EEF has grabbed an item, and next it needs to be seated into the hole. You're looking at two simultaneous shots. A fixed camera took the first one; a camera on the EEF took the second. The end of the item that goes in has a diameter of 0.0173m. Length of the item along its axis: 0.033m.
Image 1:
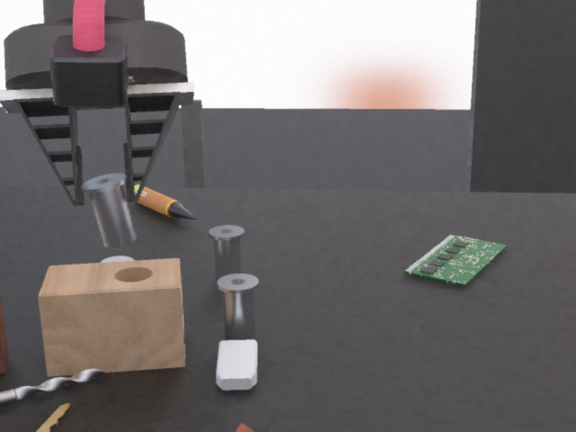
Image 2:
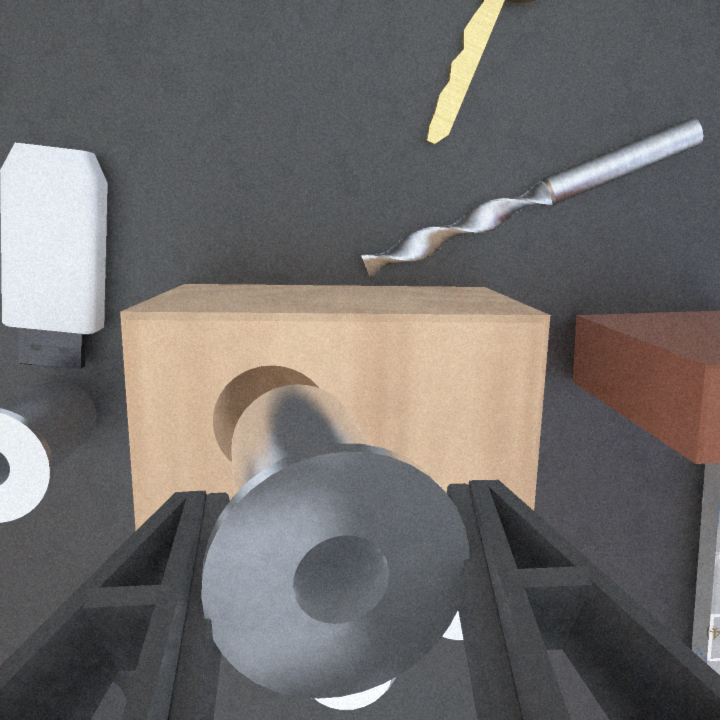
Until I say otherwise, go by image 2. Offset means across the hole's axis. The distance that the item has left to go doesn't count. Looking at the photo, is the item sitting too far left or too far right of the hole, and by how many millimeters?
Too far right, 4 mm
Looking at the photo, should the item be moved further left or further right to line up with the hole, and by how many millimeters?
Further left, 4 mm
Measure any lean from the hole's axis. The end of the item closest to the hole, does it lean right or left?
It leans left.
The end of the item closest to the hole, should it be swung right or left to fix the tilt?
It should be swung right.
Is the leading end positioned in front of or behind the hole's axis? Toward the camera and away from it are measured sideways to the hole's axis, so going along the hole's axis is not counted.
In front
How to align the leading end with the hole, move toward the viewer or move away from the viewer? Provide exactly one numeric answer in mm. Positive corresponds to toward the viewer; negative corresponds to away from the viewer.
-5
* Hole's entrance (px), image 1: (133, 274)
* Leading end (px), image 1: (120, 240)
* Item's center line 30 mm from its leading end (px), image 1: (105, 187)
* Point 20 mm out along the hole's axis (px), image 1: (130, 239)
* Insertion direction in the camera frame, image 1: [0.01, 0.94, 0.33]
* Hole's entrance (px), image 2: (272, 423)
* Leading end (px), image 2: (295, 445)
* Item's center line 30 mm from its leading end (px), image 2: (334, 560)
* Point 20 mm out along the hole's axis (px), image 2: (259, 468)
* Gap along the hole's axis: 21 mm
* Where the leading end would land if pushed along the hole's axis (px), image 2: (302, 401)
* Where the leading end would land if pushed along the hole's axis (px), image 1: (123, 277)
